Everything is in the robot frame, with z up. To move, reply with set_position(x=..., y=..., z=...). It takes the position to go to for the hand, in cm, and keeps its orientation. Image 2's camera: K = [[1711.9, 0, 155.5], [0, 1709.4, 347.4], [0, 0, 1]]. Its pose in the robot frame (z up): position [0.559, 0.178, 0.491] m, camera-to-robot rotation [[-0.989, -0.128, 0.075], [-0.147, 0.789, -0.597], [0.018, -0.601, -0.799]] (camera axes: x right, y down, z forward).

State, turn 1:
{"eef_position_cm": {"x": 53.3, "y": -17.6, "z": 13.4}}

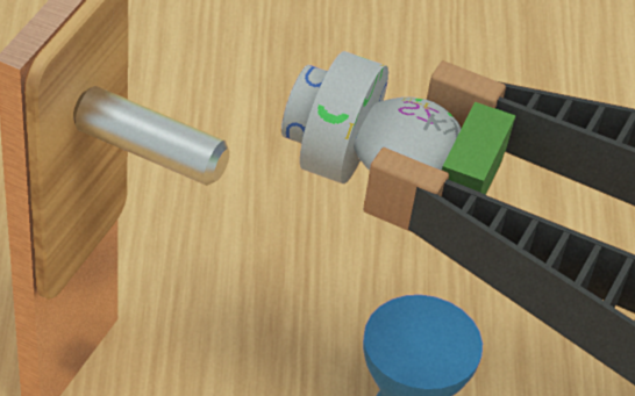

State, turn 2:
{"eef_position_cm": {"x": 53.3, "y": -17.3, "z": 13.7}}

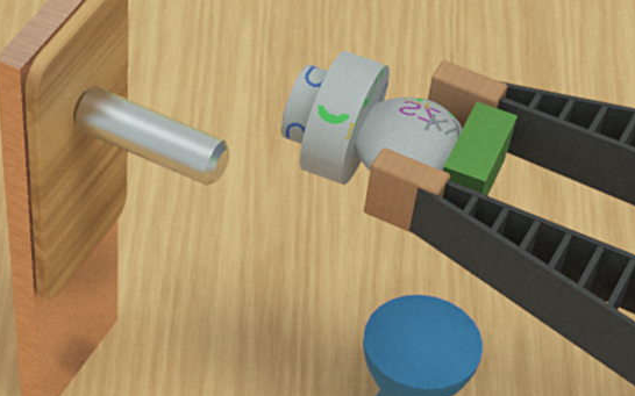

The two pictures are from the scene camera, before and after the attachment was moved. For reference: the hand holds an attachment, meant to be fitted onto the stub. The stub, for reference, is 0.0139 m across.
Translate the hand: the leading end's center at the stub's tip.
set_position(x=55.1, y=-14.5, z=13.6)
